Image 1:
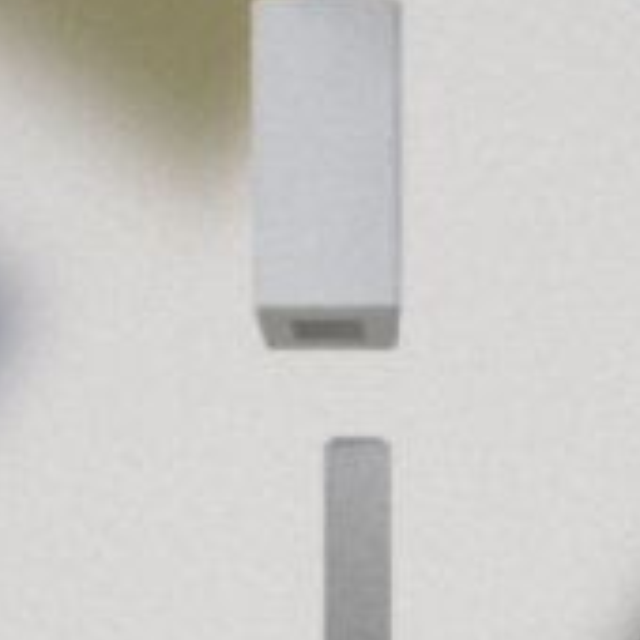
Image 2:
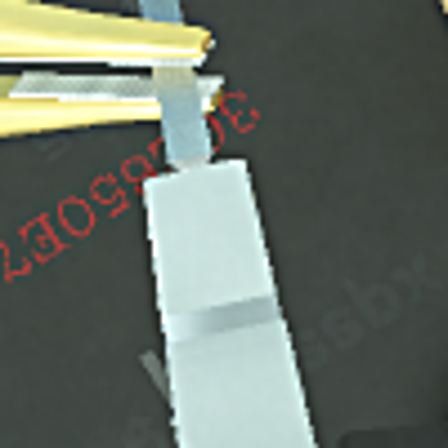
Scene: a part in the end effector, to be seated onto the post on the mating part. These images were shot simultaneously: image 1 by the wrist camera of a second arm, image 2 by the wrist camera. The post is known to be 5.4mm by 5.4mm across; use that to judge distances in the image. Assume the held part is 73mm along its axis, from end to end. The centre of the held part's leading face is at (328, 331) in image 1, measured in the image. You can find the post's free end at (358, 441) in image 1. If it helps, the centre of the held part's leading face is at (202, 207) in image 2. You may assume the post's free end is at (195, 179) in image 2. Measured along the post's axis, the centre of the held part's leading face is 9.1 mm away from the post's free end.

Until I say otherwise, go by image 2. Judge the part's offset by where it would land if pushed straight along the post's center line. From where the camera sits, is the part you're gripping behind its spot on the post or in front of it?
In front

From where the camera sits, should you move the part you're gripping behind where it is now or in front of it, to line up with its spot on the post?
Behind

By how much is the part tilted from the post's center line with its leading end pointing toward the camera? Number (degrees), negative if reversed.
0

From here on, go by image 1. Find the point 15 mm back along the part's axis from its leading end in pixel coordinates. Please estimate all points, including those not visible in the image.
(328, 149)

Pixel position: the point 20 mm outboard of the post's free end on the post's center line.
(358, 199)

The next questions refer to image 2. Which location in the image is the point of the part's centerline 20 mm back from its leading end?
(223, 319)

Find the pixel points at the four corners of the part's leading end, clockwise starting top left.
(142, 178), (243, 155), (259, 235), (163, 256)

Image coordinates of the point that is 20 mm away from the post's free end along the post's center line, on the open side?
(216, 282)

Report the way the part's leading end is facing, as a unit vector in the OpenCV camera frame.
[-0.05, -0.68, 0.73]

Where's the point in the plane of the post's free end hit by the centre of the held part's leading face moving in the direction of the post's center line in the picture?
(193, 163)

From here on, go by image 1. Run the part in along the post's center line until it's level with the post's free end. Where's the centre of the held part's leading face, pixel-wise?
(328, 441)

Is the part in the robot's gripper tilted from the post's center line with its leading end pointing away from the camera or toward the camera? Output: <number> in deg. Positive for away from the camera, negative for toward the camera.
1
